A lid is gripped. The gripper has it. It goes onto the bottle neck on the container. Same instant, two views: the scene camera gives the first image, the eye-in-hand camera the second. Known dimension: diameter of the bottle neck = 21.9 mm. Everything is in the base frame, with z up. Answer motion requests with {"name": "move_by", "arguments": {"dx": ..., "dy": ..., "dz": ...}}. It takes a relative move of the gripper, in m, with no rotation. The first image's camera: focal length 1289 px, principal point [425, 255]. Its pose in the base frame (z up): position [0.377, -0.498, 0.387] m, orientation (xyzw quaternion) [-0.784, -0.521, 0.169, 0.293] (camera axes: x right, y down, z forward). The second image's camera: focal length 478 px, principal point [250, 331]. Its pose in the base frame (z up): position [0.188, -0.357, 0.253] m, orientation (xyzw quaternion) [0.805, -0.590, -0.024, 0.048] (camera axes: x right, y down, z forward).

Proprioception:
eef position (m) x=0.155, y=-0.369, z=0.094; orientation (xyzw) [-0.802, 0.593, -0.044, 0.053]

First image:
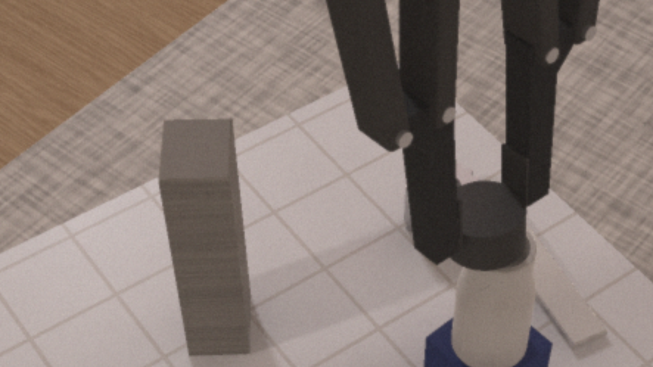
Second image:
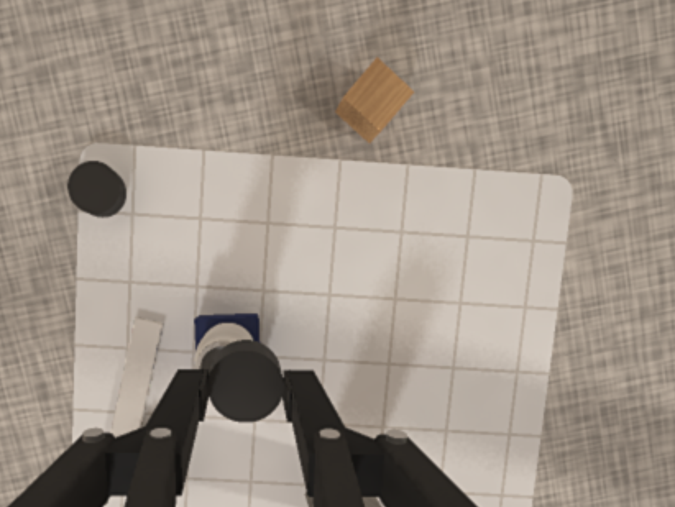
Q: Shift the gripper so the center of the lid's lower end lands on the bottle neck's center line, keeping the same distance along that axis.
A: {"name": "move_by", "arguments": {"dx": -0.002, "dy": 0.008, "dz": 0.000}}
